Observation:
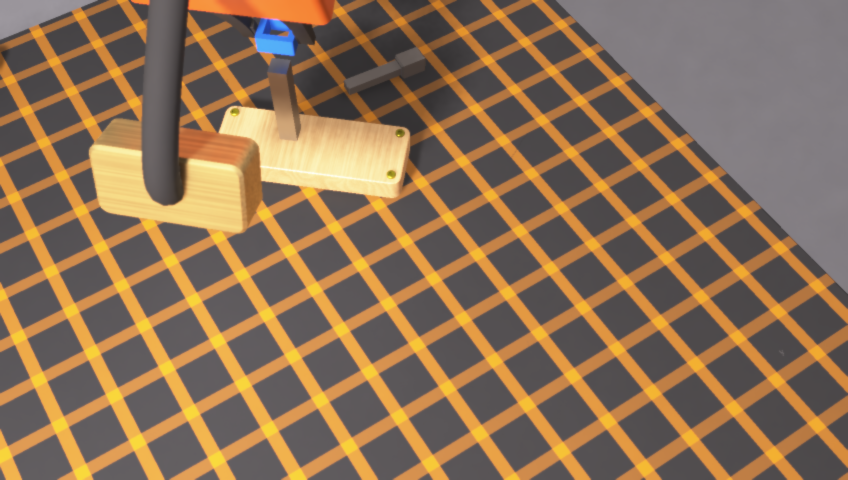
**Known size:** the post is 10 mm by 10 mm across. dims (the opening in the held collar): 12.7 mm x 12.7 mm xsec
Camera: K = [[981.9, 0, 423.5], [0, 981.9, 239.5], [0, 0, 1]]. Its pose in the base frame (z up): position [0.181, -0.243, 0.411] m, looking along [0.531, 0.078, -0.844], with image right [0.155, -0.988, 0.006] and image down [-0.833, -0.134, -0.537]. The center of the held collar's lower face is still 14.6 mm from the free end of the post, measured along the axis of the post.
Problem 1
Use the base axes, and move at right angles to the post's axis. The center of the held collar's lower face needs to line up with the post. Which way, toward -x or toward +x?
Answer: -x
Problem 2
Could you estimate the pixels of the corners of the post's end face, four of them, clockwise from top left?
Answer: (271, 57), (290, 60), (286, 74), (267, 72)
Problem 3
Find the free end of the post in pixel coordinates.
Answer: (278, 66)
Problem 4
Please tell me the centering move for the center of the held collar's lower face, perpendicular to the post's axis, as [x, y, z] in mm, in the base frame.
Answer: [-4.4, 1.4, 0.0]
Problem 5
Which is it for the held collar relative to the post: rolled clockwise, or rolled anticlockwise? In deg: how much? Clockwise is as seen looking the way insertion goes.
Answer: 0.0 deg
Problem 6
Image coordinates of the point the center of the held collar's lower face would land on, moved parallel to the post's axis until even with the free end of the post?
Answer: (283, 60)
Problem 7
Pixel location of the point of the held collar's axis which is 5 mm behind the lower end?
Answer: (279, 32)
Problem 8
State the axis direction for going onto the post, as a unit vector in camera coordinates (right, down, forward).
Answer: [-0.01, 0.54, 0.84]
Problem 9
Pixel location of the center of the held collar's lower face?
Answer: (280, 39)
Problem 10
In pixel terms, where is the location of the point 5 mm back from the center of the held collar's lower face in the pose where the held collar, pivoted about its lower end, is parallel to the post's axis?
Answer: (279, 32)
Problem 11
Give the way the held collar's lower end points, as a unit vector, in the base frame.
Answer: [0.00, 0.00, -1.00]
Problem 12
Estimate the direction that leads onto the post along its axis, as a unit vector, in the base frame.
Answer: [0.00, 0.00, -1.00]
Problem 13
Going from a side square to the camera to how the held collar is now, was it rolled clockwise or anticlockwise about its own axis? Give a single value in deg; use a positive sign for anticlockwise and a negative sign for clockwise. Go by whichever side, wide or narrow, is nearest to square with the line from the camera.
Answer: -20.2
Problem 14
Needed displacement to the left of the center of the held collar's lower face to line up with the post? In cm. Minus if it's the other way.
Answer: 0.3
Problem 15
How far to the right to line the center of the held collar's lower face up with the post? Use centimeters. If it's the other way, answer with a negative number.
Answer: -0.3
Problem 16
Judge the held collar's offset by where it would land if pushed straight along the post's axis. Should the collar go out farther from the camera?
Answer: No
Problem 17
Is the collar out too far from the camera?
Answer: Yes
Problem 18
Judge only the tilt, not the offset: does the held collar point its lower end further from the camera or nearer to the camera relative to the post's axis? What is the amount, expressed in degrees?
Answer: 0.0 deg
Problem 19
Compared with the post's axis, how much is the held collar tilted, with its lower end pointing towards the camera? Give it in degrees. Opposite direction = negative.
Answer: 0.0
